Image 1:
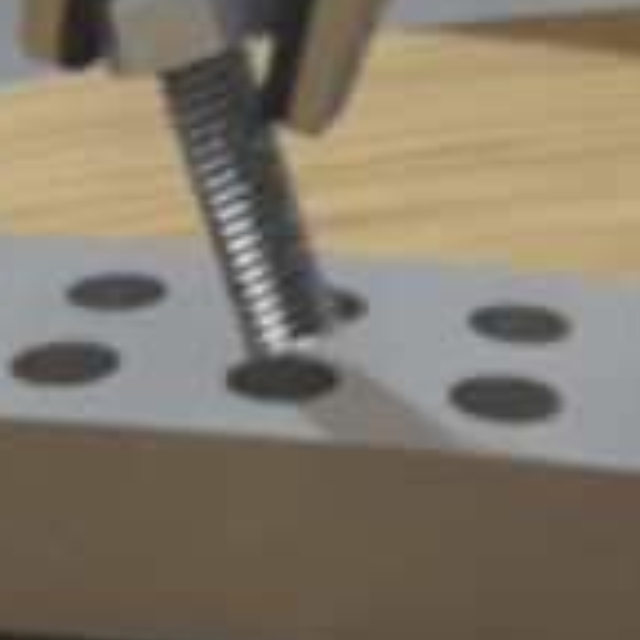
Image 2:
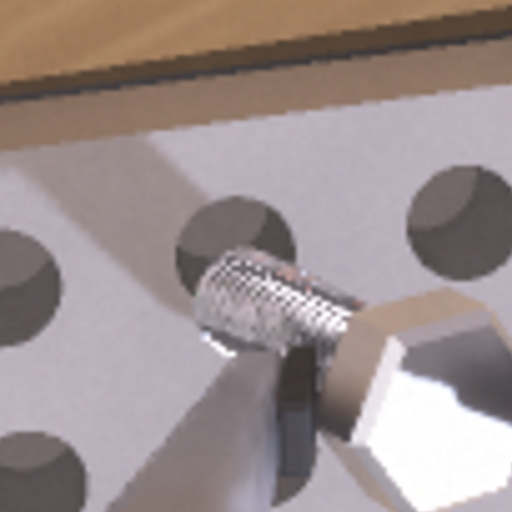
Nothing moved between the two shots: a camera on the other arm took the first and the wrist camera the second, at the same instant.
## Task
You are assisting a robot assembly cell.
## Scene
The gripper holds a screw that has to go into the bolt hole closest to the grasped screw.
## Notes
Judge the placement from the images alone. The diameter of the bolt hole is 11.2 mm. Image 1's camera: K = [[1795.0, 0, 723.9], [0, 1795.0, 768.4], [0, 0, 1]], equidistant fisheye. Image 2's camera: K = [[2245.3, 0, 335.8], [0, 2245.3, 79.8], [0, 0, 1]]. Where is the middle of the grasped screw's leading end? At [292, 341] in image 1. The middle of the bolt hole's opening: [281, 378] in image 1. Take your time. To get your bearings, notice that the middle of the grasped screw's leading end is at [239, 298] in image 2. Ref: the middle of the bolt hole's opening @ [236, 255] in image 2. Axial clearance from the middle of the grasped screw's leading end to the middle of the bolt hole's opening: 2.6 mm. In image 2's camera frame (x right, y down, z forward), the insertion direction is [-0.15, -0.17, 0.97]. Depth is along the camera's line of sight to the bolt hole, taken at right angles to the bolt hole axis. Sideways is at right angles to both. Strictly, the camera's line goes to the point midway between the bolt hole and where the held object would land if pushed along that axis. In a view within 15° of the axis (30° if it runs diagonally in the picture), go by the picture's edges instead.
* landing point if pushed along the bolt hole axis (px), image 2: [236, 291]
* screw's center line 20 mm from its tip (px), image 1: [229, 149]
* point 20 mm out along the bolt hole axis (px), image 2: [262, 314]
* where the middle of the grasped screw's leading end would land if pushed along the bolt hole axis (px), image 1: [291, 365]
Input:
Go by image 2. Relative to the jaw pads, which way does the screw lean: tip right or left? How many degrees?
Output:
left, 31 degrees
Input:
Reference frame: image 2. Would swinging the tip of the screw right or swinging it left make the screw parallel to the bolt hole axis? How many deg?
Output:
right, 18 degrees
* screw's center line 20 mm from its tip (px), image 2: [345, 357]
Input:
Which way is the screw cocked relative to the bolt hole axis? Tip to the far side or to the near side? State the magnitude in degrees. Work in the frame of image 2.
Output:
near side, 8 degrees
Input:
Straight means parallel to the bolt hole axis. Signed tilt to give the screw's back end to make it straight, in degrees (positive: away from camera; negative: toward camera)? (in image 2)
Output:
-8°
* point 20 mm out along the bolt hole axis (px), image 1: [288, 181]
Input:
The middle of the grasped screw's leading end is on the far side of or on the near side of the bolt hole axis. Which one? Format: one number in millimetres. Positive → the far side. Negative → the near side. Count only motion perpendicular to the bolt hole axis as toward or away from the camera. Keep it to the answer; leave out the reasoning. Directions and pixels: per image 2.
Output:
3
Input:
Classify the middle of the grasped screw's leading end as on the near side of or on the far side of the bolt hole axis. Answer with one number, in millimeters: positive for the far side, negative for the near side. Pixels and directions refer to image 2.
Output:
3
